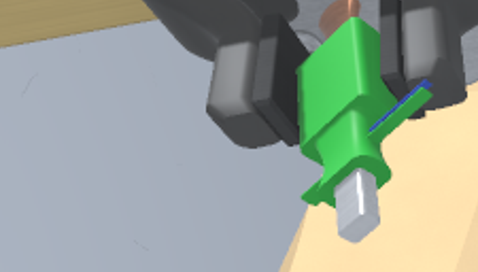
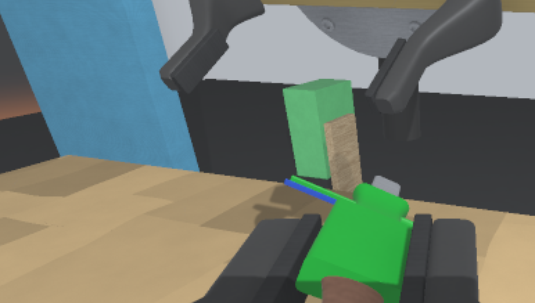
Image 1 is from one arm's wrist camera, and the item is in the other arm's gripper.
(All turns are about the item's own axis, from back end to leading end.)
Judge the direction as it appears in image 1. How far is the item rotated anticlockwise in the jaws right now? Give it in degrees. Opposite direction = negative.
26

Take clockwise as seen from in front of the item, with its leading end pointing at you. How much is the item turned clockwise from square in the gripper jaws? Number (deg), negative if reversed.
-26

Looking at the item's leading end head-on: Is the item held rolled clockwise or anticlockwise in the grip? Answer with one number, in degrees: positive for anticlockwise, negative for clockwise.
26

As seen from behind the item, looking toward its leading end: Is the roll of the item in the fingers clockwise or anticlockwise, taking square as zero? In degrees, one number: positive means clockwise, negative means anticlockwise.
26

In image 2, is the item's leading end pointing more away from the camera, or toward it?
Away
